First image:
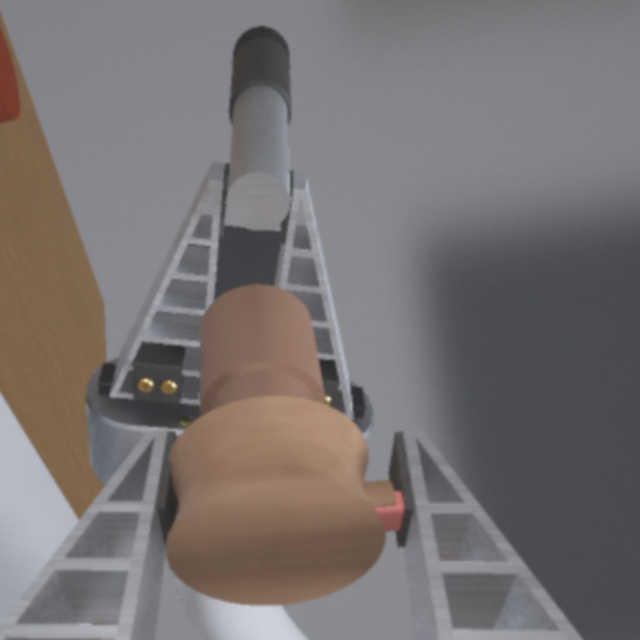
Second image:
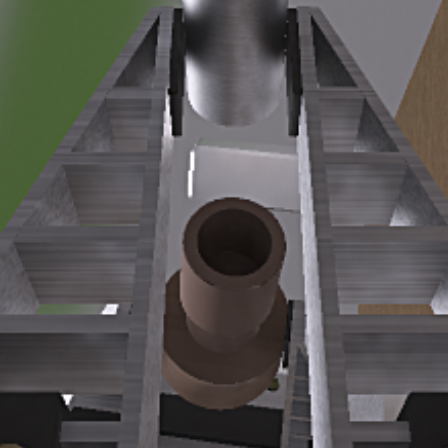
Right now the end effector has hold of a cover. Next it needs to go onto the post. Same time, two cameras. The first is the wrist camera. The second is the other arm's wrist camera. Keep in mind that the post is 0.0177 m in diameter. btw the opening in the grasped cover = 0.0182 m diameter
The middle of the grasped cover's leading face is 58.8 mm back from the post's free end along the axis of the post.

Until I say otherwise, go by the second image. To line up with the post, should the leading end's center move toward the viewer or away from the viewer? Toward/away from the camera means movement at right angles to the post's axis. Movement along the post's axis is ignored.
Toward
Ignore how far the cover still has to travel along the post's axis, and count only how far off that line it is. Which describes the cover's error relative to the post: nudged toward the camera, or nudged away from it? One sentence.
It's nudged away from the camera.
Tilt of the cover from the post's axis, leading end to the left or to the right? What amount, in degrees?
Right, 4°
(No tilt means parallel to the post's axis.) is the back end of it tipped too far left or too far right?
left
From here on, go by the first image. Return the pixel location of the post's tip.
[258, 202]
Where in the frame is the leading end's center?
[255, 330]
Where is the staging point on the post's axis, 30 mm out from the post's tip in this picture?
[257, 264]
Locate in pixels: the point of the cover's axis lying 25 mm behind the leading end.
[263, 409]
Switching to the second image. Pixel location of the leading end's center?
[234, 241]
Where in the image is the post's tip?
[234, 89]
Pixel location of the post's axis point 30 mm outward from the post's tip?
[233, 180]
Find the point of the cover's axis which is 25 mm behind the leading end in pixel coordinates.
[227, 289]
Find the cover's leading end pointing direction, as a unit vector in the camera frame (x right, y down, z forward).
[0.08, -0.68, -0.73]
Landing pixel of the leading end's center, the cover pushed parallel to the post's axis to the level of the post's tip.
[236, 81]
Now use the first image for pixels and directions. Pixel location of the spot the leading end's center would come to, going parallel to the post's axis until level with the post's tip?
[258, 195]
